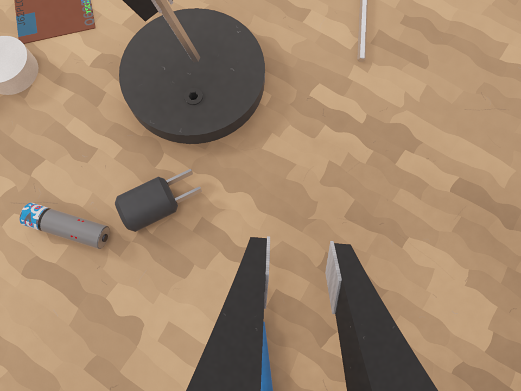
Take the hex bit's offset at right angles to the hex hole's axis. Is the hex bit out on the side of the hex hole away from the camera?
Yes

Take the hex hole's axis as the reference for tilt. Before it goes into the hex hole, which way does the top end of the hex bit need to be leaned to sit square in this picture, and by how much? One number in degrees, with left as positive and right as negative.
-10°

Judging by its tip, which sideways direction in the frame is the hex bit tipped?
Right

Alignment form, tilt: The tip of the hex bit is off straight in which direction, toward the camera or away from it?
The tip is off straight by 4° away from the camera.

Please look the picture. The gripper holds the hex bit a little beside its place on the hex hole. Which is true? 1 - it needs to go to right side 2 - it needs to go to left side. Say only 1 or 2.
2

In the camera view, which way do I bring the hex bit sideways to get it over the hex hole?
To the left
